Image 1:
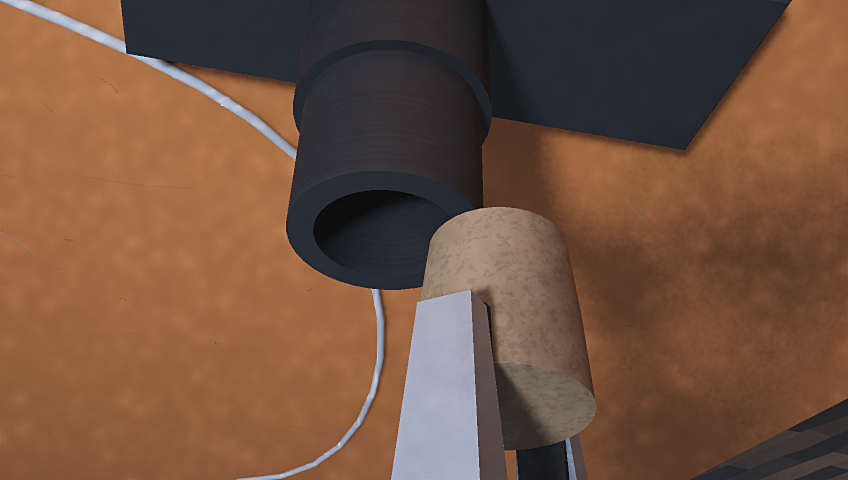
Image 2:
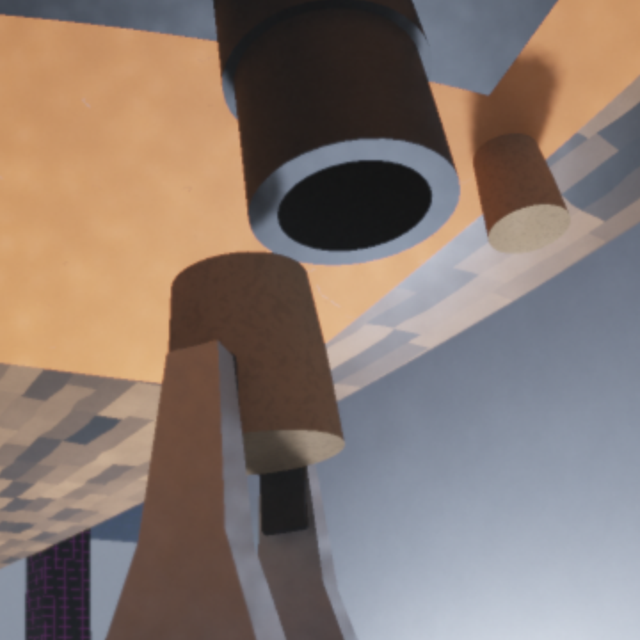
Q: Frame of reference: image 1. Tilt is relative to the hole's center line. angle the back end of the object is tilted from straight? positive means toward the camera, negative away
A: +3°
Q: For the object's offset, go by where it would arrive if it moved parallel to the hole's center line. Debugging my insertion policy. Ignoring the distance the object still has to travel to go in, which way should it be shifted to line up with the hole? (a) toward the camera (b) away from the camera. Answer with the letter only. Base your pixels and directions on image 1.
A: b
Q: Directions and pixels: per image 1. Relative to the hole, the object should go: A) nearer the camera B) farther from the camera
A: B
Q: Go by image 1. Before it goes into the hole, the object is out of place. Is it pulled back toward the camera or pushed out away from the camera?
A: Pulled back
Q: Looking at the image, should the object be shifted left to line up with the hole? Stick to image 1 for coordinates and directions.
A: Yes
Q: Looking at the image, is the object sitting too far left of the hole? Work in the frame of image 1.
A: No
